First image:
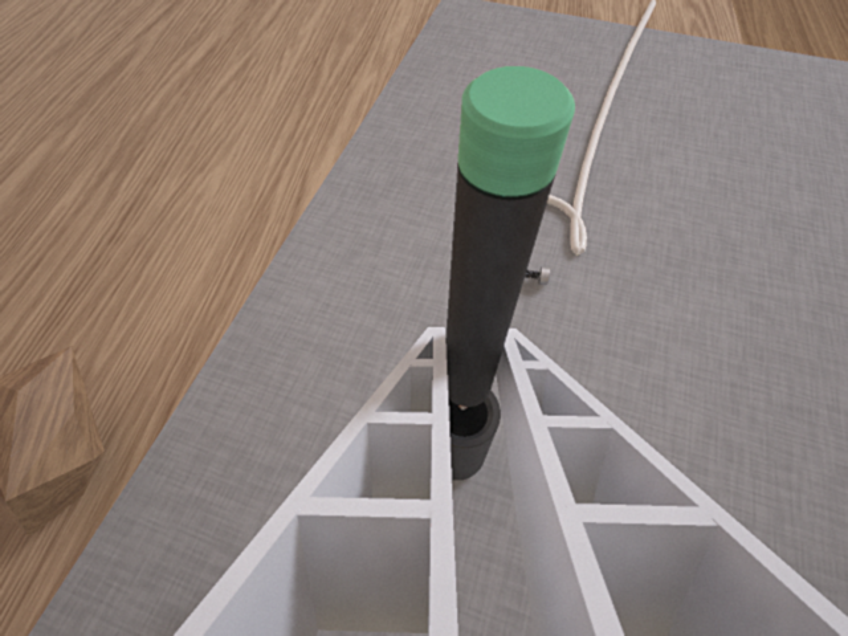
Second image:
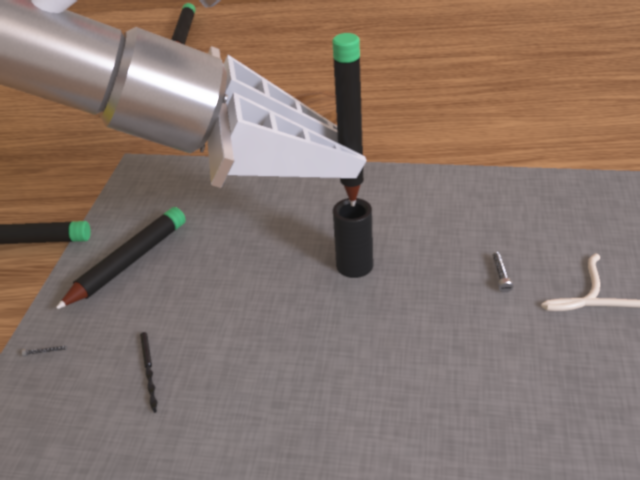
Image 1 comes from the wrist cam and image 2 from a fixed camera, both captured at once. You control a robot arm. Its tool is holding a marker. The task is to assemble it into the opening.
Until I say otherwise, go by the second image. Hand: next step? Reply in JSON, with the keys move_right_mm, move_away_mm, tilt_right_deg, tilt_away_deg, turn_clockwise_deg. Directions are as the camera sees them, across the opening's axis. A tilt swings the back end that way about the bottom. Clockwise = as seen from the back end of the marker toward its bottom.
{"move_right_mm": -0.6, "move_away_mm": -0.6, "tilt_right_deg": 0, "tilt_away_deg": 0, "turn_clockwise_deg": 0}
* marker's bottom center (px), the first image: (462, 406)
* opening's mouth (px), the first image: (463, 411)
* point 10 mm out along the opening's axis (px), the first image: (465, 400)
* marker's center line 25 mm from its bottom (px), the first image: (468, 377)
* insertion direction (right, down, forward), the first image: [0.01, 0.51, 0.86]
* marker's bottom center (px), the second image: (353, 205)
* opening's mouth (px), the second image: (352, 209)
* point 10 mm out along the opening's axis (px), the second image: (351, 196)
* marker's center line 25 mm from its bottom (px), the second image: (351, 173)
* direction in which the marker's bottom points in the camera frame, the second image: [0.06, 0.77, 0.64]
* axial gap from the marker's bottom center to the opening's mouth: 0.0025 m
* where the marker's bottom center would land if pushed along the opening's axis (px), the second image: (353, 208)
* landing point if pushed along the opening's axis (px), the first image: (462, 409)
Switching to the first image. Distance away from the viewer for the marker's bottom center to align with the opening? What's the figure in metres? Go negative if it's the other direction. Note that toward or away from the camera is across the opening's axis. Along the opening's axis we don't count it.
-0.0006
